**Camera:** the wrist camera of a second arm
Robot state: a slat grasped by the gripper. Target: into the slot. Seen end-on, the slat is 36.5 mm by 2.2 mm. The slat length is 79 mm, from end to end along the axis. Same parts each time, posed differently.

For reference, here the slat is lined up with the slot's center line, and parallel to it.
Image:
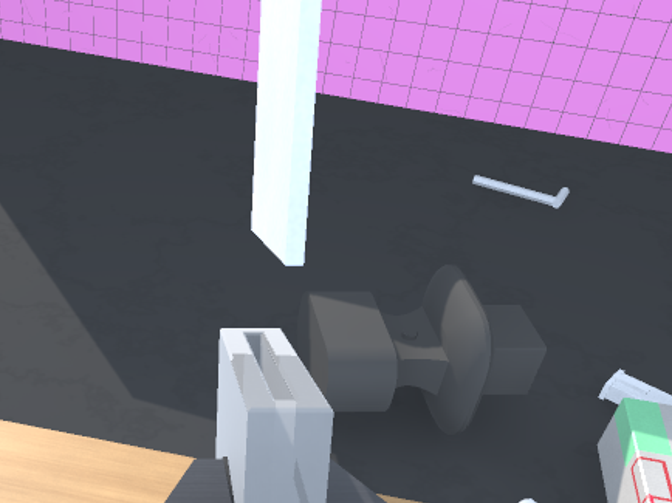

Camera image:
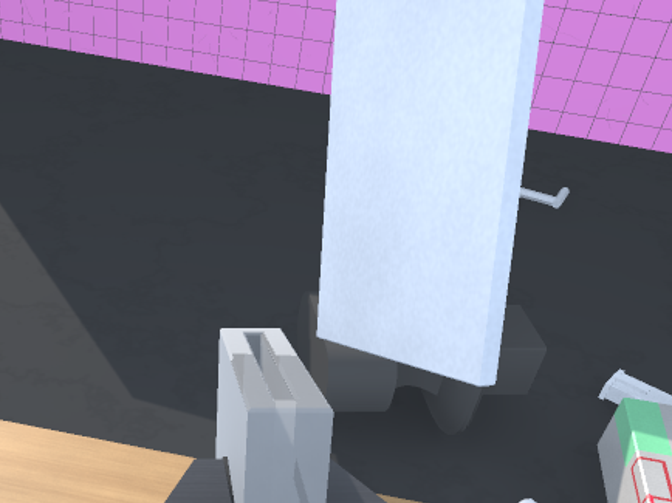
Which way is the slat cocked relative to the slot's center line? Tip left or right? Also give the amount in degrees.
right, 1°

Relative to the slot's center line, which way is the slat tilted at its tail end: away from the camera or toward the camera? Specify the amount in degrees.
away, 4°

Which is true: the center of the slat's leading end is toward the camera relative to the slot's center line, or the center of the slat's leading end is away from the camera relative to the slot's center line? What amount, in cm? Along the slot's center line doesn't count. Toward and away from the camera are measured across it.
toward, 0.83 cm

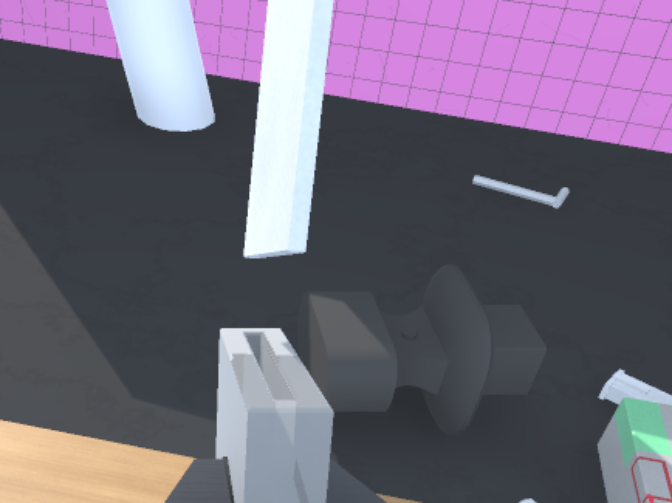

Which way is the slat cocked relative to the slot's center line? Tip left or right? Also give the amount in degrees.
left, 3°

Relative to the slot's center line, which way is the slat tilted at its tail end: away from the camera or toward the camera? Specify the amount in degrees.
away, 10°

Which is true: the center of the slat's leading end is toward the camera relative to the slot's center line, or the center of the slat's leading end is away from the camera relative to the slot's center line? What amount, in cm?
away, 0.27 cm

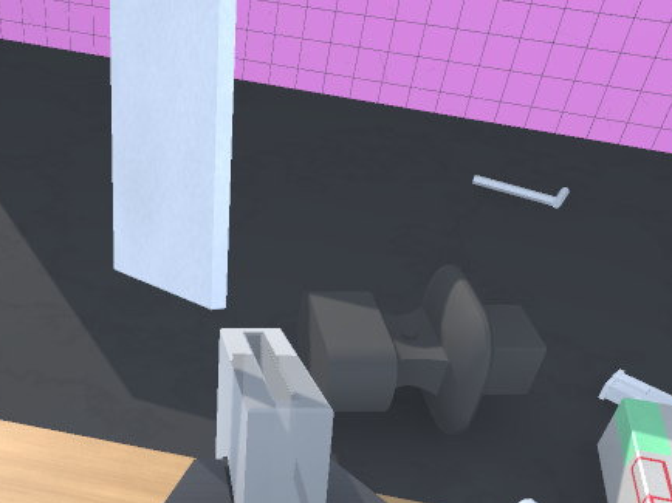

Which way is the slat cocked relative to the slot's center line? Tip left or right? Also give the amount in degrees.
0°

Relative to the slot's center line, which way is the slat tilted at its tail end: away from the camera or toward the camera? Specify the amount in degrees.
0°

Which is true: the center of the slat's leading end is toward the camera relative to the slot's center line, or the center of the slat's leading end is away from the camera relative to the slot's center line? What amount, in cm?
away, 0.66 cm

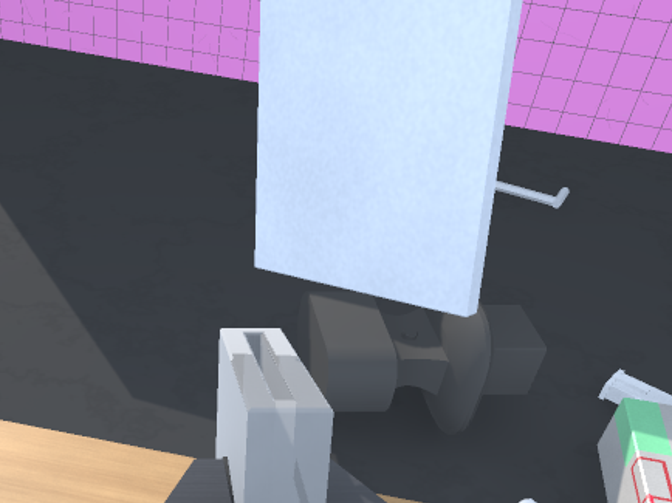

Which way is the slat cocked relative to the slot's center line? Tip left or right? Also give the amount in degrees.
right, 1°

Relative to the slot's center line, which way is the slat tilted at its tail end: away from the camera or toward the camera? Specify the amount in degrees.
toward, 5°

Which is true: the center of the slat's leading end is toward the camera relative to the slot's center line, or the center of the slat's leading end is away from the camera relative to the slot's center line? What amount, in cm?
toward, 0.08 cm

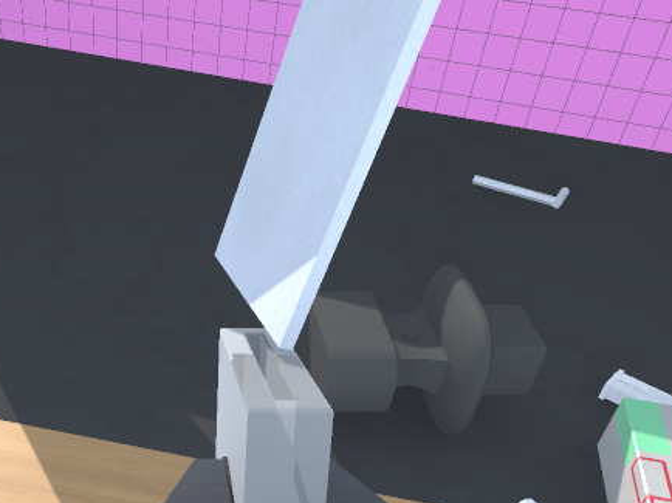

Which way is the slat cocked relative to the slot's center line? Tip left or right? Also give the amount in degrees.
left, 18°

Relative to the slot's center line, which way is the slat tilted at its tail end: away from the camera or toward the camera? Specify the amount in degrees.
toward, 8°

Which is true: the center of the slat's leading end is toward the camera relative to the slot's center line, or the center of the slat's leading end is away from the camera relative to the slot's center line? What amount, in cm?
away, 1.77 cm

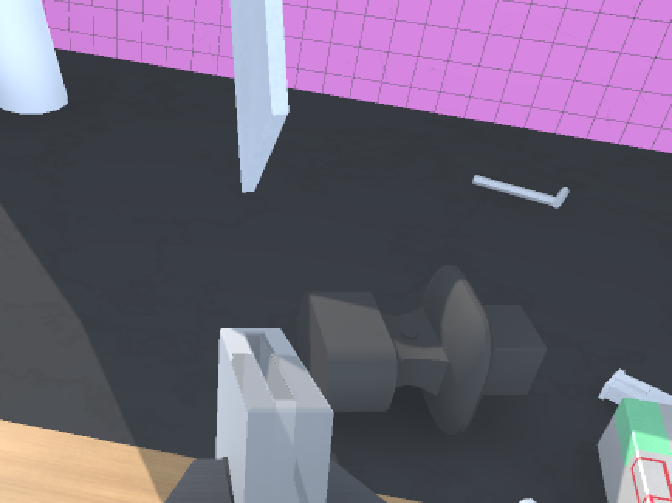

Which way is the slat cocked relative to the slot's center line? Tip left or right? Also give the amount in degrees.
right, 6°

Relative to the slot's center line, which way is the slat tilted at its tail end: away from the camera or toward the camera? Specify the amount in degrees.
away, 19°

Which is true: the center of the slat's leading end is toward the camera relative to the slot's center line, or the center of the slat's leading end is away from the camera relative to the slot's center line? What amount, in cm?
away, 1.53 cm

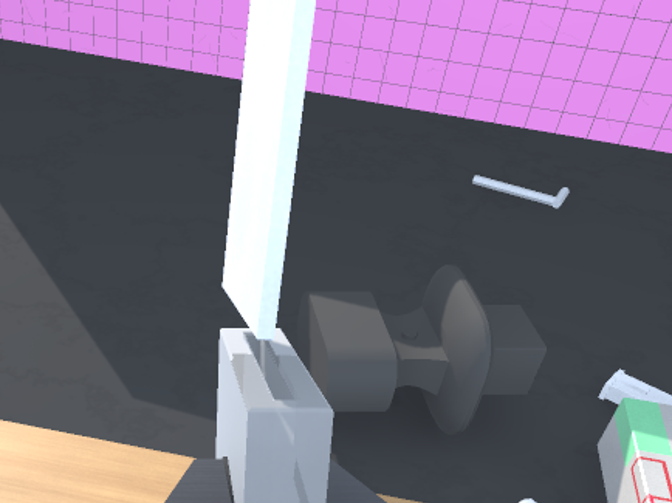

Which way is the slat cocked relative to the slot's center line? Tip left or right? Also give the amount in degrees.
left, 4°

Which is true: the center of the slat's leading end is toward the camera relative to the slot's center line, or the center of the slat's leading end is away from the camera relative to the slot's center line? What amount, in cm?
away, 0.25 cm
